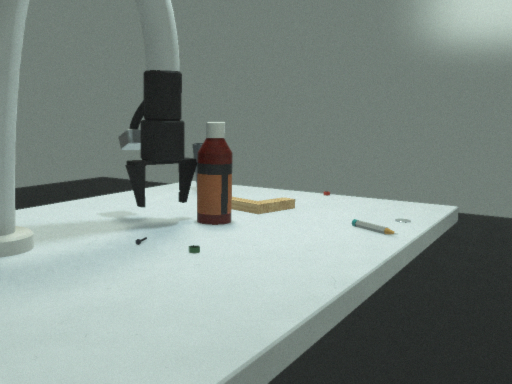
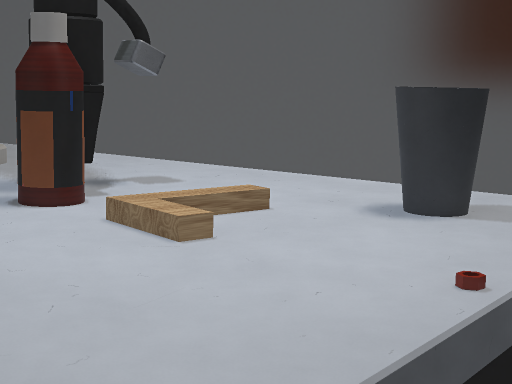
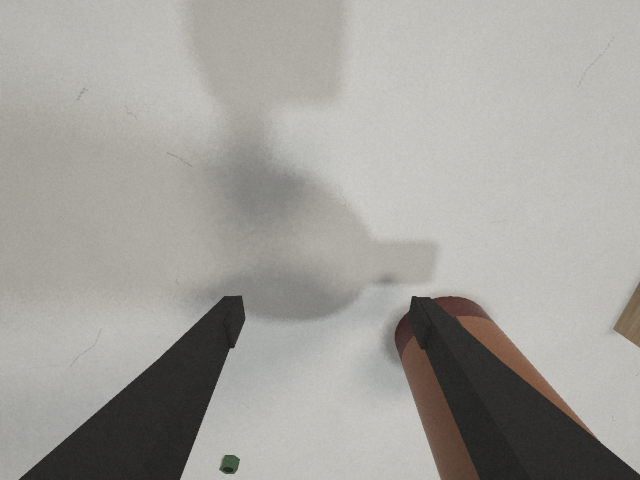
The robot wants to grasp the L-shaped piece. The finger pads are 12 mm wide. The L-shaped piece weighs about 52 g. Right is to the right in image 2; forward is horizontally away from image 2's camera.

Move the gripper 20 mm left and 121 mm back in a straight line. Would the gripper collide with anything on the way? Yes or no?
Yes
